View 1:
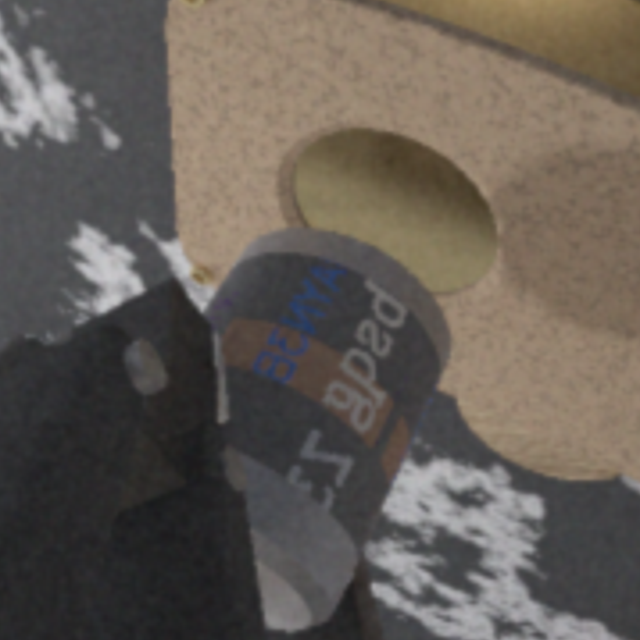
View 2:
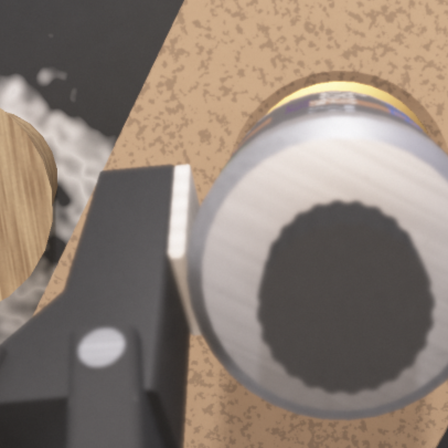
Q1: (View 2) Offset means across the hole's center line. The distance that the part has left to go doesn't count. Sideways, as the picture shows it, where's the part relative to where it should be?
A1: Too far left
